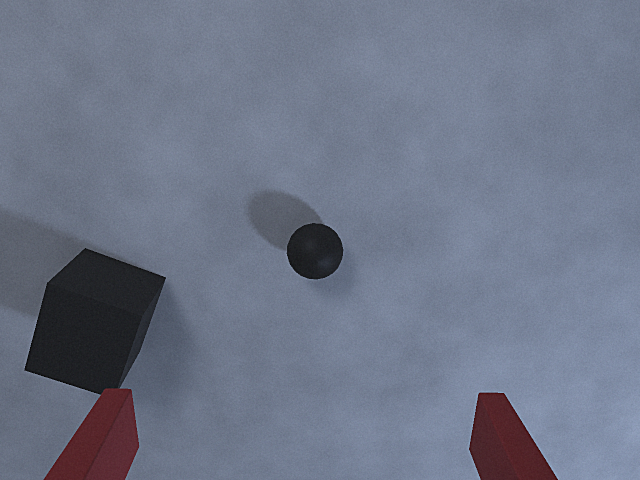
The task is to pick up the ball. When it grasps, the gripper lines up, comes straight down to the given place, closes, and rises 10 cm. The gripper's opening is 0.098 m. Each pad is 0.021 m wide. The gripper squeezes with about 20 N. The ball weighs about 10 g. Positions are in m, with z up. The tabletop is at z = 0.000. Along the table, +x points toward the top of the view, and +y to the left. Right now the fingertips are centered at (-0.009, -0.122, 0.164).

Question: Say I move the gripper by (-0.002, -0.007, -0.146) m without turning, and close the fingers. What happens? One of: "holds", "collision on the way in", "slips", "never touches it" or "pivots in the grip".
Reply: holds
